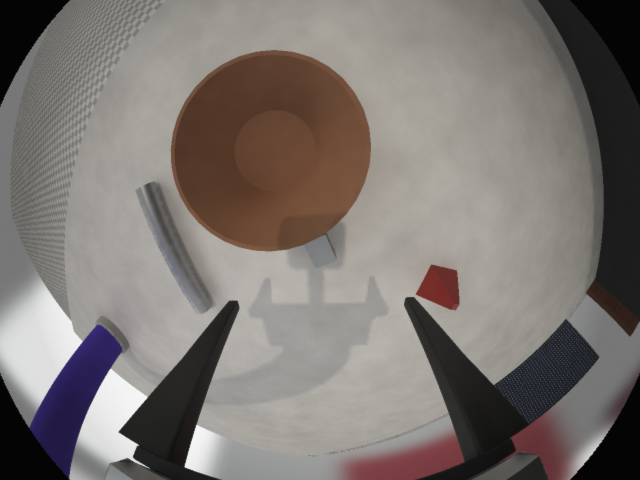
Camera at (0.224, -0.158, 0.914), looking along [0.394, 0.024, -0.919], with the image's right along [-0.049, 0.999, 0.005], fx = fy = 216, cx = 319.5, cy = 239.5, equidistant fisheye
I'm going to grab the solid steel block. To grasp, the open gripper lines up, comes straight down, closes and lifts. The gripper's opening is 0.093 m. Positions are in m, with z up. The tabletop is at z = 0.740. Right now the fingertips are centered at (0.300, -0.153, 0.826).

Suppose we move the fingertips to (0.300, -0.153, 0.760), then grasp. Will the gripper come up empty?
Yes

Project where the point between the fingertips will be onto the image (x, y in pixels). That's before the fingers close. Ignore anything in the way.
(320, 252)

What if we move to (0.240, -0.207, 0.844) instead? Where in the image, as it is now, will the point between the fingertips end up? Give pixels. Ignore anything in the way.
(186, 200)

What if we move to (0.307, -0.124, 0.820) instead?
(370, 309)

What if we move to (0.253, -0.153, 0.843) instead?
(329, 236)

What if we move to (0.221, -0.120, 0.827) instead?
(410, 154)
